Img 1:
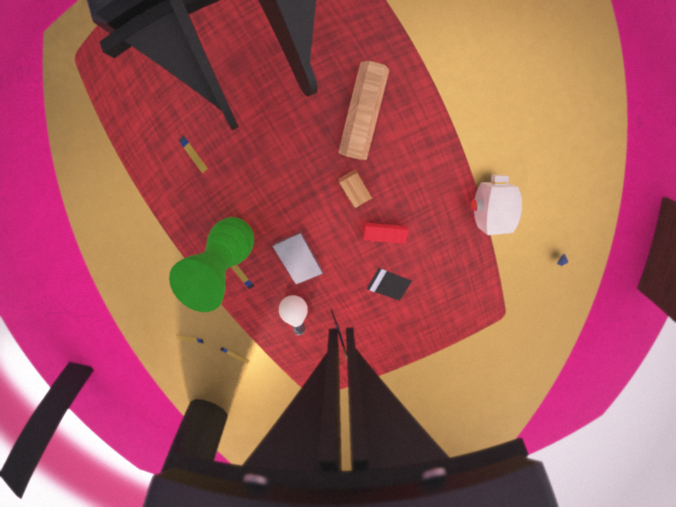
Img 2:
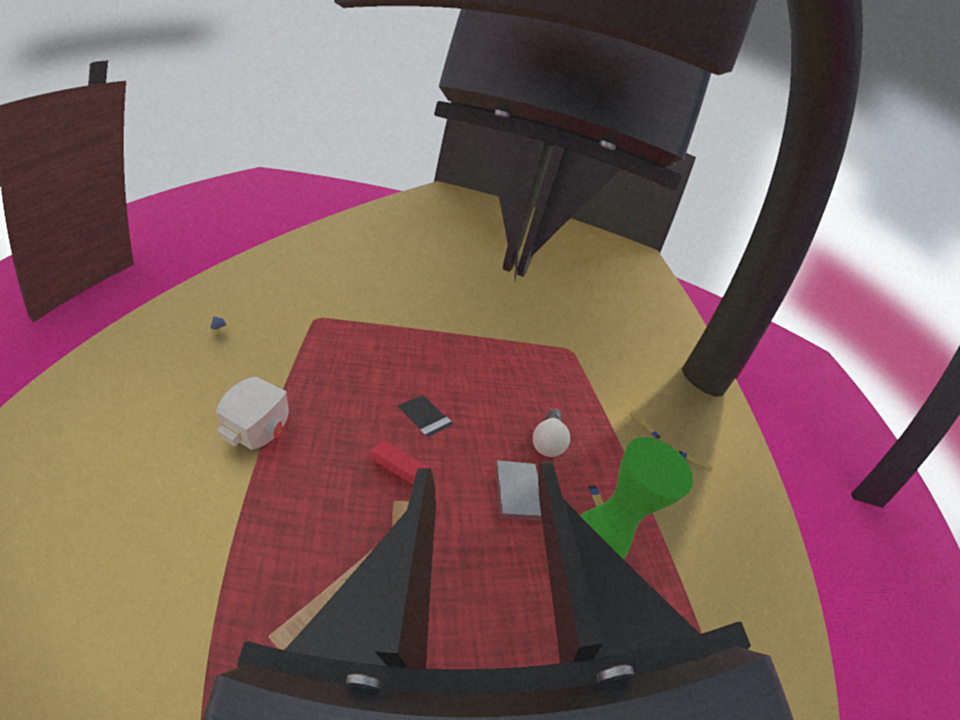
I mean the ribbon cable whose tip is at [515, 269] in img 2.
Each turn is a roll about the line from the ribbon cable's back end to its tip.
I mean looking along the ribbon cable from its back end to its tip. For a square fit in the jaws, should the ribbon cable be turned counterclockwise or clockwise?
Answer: Counterclockwise
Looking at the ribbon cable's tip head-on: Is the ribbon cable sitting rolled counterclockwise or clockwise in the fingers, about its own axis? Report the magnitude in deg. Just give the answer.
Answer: Counterclockwise, 15 degrees
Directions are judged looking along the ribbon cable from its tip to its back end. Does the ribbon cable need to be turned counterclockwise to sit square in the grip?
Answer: No
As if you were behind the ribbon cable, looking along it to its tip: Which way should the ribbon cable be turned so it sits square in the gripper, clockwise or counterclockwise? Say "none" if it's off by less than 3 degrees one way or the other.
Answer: Counterclockwise
